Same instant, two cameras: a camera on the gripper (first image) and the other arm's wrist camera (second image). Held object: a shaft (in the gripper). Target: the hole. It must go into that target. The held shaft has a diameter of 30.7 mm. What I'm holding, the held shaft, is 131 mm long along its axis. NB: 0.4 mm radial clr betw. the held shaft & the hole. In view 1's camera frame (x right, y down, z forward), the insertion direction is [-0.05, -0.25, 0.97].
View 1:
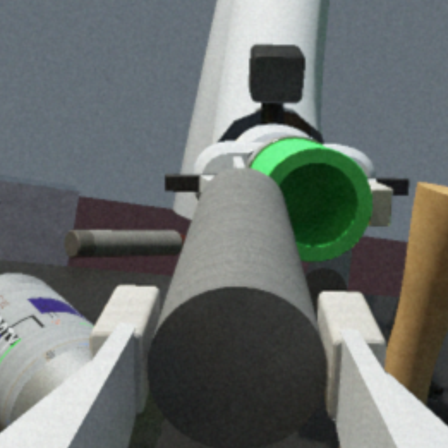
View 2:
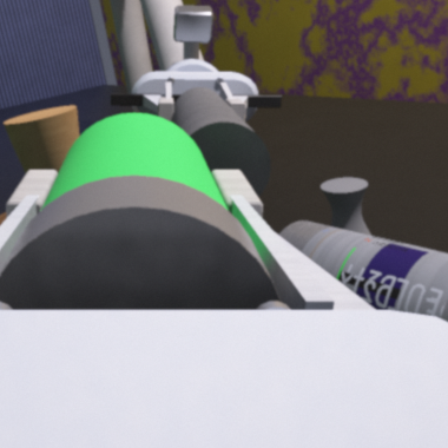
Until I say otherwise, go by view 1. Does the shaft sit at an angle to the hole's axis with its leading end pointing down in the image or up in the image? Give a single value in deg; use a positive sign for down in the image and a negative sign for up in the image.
-3.7
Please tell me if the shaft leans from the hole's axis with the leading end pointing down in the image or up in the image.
up
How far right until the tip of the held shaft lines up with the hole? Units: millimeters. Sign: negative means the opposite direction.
+29
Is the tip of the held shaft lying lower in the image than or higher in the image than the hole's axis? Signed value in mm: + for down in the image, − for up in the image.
0
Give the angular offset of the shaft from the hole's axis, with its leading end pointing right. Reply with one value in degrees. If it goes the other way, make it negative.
+4.2
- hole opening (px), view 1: (315, 205)
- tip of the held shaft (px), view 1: (241, 211)
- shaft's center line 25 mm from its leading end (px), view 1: (241, 228)
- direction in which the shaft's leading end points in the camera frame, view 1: [0.02, -0.31, 0.95]
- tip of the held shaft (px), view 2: (222, 168)
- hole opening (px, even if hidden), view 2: (134, 184)
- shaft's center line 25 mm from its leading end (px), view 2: (215, 152)
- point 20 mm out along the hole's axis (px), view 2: (134, 164)
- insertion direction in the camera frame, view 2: [0.00, 0.30, -0.95]
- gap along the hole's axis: 16 mm
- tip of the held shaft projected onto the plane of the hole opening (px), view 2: (232, 185)
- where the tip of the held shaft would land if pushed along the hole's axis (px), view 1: (238, 205)
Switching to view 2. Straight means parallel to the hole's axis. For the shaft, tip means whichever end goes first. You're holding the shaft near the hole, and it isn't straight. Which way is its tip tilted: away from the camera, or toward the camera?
toward
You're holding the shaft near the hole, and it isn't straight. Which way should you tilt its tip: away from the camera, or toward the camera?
away
